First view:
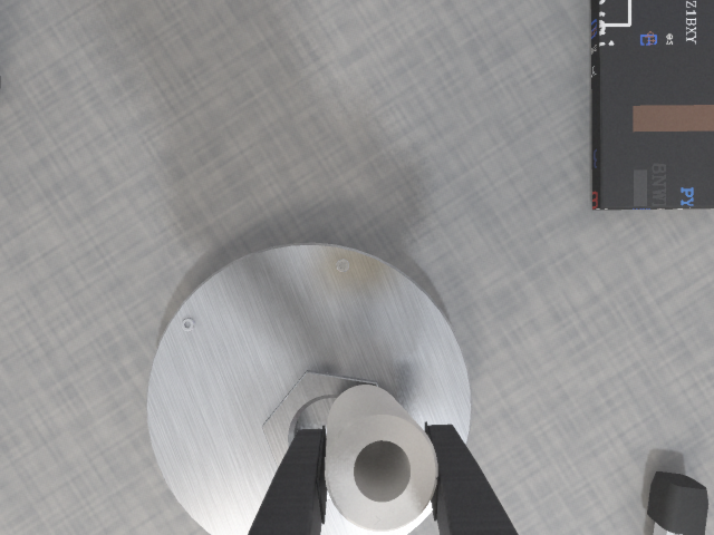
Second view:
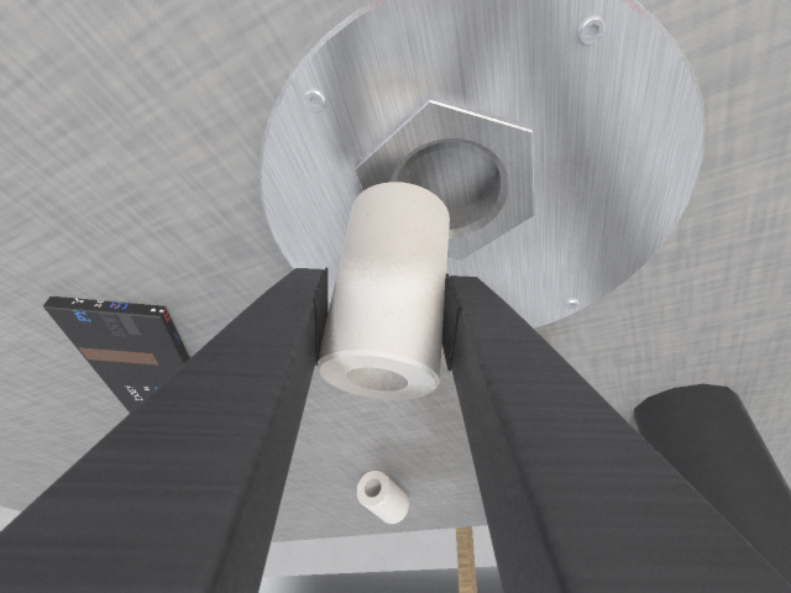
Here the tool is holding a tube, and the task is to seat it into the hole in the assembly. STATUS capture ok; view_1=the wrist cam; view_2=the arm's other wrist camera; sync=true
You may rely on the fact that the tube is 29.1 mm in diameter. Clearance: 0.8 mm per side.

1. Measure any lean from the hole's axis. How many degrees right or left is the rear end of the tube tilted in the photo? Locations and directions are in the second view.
5° left.

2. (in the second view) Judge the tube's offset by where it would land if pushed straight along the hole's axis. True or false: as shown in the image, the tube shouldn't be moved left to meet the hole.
True

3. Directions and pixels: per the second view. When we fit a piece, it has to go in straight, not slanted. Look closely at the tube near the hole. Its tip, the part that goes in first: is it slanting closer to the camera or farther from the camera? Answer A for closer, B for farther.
A

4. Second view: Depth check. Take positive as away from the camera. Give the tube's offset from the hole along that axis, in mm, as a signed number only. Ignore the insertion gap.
+5

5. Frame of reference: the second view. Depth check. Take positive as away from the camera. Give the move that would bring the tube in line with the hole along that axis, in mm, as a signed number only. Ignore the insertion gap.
-5

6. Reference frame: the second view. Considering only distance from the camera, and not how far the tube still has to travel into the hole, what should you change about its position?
Move it closer to the camera
